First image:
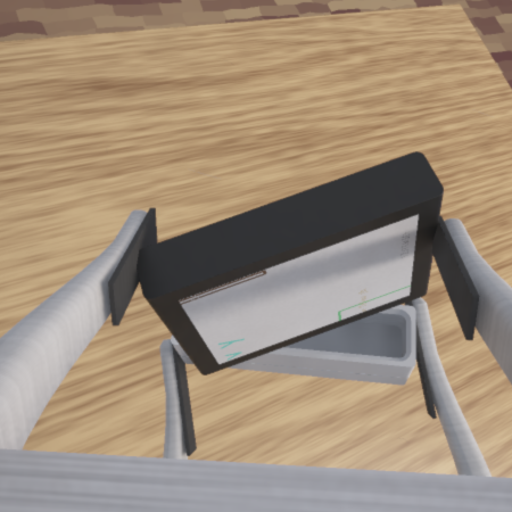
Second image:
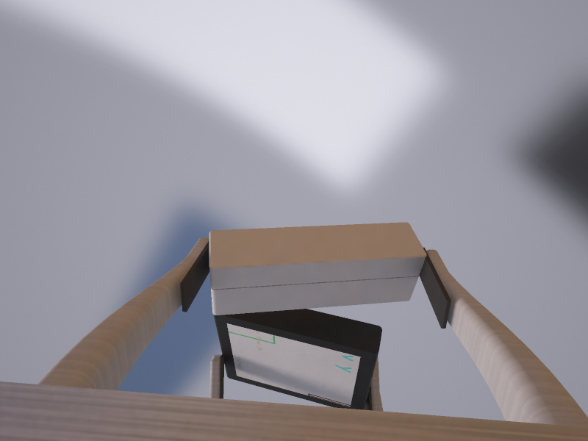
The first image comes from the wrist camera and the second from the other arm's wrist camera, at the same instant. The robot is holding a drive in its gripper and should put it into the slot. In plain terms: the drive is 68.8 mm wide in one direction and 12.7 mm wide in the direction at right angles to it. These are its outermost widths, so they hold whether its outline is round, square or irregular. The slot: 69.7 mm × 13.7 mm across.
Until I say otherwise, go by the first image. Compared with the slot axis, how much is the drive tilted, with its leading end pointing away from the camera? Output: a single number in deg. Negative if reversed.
-3.2
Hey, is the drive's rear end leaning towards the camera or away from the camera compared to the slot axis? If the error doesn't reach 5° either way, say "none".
none
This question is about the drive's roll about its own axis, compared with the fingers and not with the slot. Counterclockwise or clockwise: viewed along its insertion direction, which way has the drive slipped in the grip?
It has slipped counterclockwise in the grip.
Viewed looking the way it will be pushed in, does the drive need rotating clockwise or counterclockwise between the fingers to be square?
clockwise
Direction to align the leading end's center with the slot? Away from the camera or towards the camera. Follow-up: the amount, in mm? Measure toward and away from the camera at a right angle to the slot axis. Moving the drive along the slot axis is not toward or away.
2.5 mm away
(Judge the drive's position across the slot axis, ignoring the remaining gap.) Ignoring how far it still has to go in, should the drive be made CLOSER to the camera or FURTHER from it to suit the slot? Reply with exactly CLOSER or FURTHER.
FURTHER
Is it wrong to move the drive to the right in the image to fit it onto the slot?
Yes
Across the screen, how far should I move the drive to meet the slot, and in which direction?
4.8 mm to the left
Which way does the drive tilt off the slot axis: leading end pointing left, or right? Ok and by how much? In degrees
4.4° right
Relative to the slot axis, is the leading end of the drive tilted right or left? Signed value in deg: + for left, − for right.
-4.4
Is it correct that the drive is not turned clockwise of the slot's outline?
Yes
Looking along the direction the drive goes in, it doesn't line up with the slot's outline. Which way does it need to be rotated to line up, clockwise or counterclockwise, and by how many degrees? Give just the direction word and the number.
clockwise 24.5
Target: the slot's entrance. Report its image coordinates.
[292, 325]
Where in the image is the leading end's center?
[308, 315]
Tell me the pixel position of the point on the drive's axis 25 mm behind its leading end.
[300, 279]
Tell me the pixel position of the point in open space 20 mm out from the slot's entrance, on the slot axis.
[291, 303]
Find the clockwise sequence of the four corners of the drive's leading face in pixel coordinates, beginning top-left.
[190, 336], [410, 256], [429, 294], [201, 377]
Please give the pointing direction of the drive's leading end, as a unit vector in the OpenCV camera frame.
[0.16, 0.54, 0.83]
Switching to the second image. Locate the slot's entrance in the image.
[311, 288]
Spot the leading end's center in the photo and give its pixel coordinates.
[295, 319]
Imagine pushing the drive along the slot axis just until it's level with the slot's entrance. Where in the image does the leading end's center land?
[299, 293]
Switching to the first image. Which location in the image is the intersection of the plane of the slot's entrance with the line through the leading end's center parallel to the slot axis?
[308, 332]
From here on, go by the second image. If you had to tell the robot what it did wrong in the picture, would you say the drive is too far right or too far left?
I'd say it's too far left.
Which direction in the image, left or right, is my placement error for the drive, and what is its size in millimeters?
Left, 4.4 mm
